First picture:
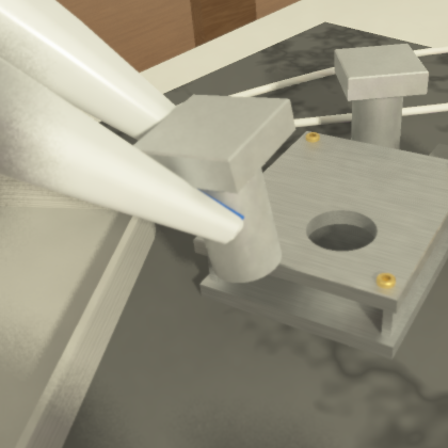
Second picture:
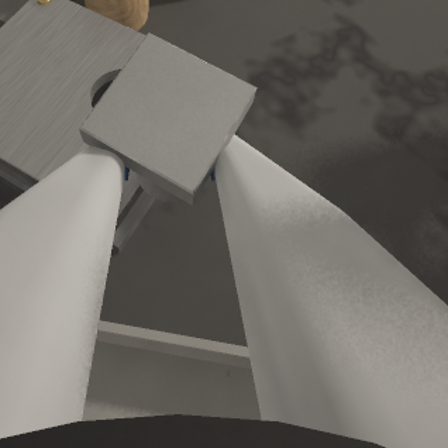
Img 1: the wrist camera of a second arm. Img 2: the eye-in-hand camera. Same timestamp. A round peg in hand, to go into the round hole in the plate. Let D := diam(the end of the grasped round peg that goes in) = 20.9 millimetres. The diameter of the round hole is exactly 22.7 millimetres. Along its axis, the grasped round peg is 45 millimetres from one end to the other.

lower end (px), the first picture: (247,259)
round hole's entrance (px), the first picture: (341,229)
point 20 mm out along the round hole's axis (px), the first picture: (342,175)
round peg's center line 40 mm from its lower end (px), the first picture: (213,141)
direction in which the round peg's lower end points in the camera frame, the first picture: [0.20, 0.77, 0.61]
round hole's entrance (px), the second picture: (122,94)
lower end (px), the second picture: (169,168)
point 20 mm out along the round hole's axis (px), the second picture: (118,58)
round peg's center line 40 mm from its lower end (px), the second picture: (169,115)
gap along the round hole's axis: 3 mm
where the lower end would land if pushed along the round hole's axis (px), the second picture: (169,173)
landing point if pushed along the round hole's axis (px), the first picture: (247,267)

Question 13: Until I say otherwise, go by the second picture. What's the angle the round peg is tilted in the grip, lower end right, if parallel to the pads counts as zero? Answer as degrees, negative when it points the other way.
0

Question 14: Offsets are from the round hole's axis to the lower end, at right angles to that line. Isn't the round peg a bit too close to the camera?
Yes

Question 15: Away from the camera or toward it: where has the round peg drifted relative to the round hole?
Toward it

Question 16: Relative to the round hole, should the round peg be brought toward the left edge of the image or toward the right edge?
It should be brought toward the left edge.

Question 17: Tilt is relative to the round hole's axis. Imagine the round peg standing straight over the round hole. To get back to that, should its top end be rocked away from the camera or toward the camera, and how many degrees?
Away from the camera, 9 degrees.

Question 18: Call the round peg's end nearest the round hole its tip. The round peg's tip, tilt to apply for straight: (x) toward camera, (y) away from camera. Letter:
x

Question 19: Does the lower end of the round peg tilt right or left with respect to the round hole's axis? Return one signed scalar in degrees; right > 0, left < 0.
1

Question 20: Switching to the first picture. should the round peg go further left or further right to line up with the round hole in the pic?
further right

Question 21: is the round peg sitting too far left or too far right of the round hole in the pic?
too far left
